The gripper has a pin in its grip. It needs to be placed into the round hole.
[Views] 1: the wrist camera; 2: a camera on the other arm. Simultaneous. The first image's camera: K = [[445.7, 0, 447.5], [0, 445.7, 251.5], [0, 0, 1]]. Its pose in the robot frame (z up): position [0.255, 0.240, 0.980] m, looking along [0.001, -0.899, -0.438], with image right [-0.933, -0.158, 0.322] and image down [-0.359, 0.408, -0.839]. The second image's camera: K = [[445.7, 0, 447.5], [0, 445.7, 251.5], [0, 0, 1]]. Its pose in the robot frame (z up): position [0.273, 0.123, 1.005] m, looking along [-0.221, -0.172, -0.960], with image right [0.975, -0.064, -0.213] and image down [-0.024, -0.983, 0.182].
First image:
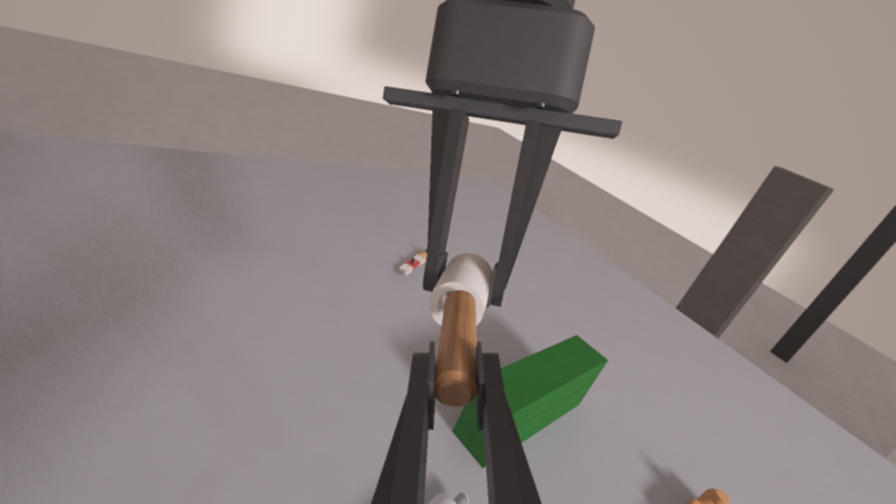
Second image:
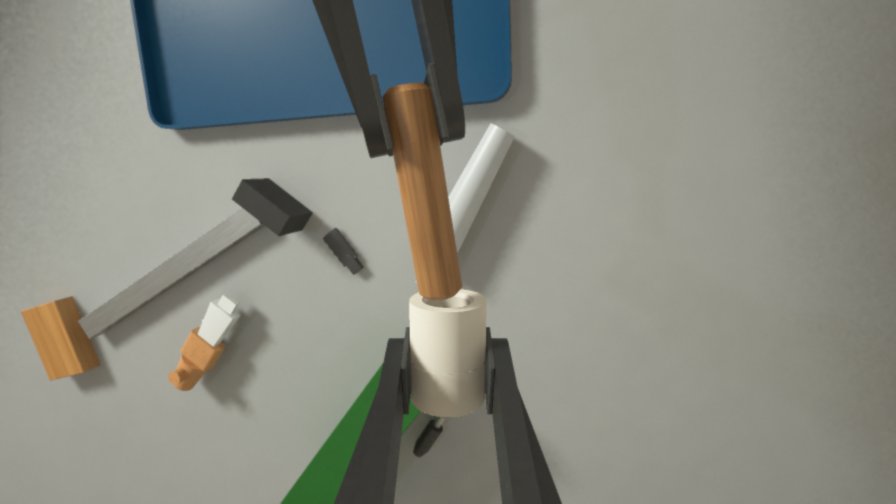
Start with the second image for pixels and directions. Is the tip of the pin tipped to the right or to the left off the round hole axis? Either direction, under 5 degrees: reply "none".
right
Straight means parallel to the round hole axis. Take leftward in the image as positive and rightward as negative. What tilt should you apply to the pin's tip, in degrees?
9°
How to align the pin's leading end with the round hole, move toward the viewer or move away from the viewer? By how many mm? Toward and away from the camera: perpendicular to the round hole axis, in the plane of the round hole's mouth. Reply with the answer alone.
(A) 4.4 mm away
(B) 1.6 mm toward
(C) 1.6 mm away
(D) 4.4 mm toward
A
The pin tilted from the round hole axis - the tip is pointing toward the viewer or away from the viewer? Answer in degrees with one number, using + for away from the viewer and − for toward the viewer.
+3
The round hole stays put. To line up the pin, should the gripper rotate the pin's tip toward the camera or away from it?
Rotate the tip 3° toward the camera.
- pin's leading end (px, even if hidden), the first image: (460, 302)
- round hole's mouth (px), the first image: (455, 307)
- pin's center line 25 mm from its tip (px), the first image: (458, 335)
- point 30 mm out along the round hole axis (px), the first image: (438, 349)
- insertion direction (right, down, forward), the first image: [0.22, -0.37, 0.90]
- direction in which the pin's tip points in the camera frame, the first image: [0.05, -0.34, 0.94]
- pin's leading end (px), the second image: (441, 294)
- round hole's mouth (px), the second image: (448, 299)
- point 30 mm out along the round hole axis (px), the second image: (448, 196)
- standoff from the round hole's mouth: 2.9 mm
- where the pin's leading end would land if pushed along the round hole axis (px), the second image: (441, 304)
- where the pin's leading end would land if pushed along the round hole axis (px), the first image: (461, 299)
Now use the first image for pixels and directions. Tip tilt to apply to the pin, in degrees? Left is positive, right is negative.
-8°
